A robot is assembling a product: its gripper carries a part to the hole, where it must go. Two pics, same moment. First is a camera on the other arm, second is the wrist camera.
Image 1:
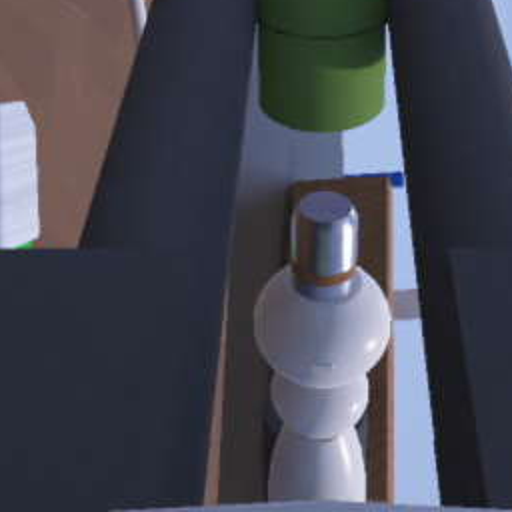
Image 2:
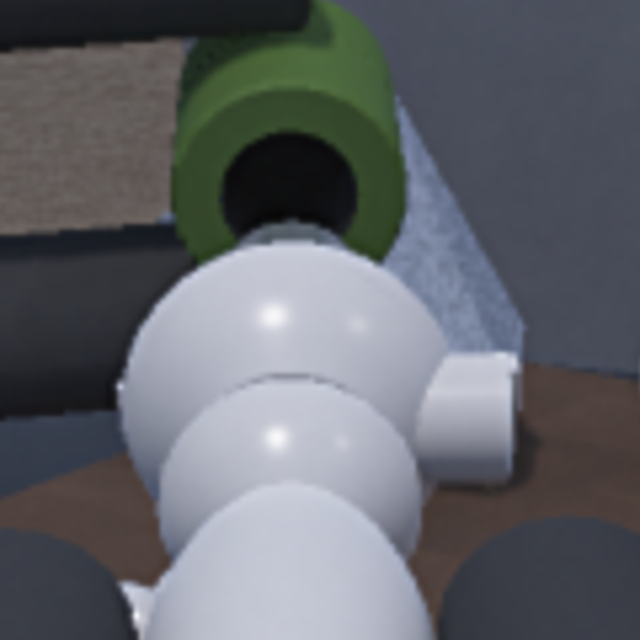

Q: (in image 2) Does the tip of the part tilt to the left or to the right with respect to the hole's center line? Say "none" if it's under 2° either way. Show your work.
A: Tip at [291, 277]
30 mm back along its center line: [290, 483]
If it were straight, that would be at [297, 471]
The difference has a component of 8.2 px to the left
At about 17.0 px/mm, that's 8.2 / 17.0 = 0.5 mm
Its rear end leans asin(0.5 / 30) = 1° that way, so its tip points to the right
So: none
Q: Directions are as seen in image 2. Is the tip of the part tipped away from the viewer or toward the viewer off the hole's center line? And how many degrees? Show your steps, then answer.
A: Tip at [291, 277]
30 mm back along its center line: [290, 483]
If it were straight, that would be at [297, 471]
The difference has a component of 11.9 px away from the viewer
At about 15.19 px/mm, that's 11.9 / 15.19 = 0.8 mm
Its rear end leans asin(0.8 / 30) = 2° that way, so its tip points toward the viewer
So: 2° toward
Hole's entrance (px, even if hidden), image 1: [322, 102]
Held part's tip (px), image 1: [325, 206]
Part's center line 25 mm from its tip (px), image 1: [321, 347]
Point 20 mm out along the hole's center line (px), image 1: [322, 222]
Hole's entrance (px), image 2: [289, 197]
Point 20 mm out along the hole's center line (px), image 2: [292, 300]
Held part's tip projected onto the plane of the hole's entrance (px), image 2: [288, 190]
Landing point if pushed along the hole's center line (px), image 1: [325, 102]
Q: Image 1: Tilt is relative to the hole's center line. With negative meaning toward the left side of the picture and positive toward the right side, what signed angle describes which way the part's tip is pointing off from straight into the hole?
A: +2°
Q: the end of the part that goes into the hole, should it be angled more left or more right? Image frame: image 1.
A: left
